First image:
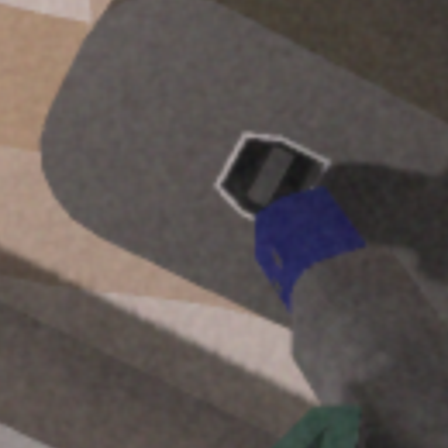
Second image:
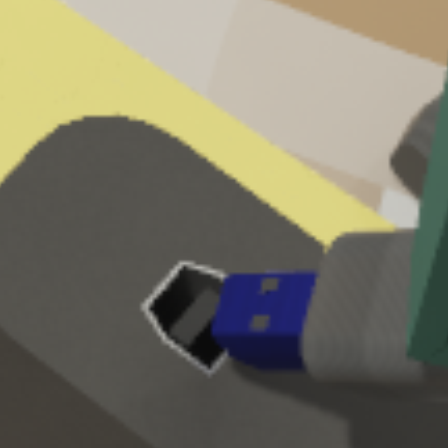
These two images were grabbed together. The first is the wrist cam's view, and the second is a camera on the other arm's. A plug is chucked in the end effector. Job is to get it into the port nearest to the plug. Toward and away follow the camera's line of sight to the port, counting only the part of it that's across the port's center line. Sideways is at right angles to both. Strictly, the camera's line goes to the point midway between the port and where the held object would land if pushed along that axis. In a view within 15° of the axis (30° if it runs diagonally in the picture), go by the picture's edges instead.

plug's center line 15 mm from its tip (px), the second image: (378, 315)
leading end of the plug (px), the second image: (243, 317)

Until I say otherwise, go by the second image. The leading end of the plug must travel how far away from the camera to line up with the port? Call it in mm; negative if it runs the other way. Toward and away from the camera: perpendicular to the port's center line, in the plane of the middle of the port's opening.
1

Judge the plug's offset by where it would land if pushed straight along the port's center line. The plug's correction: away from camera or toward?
Away from the camera.
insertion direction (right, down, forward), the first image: [0.00, -0.40, 0.92]
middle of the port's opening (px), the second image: (200, 312)

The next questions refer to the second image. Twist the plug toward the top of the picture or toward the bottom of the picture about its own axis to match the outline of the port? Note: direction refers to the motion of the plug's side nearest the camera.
up

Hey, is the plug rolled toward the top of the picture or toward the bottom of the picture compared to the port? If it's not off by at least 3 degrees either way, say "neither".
down
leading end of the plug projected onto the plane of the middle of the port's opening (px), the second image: (223, 341)
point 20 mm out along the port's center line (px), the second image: (282, 211)

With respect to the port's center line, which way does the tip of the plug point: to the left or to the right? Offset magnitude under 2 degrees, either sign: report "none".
left

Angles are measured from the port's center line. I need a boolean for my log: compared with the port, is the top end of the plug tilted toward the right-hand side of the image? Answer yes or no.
yes
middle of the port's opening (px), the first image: (269, 179)
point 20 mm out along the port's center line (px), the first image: (241, 271)
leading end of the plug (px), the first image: (288, 224)
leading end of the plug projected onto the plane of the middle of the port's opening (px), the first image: (294, 202)
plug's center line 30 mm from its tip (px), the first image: (432, 438)

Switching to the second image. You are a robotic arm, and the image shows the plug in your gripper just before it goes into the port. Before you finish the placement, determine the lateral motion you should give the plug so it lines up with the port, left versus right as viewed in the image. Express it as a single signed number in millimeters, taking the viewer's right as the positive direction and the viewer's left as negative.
-3 mm
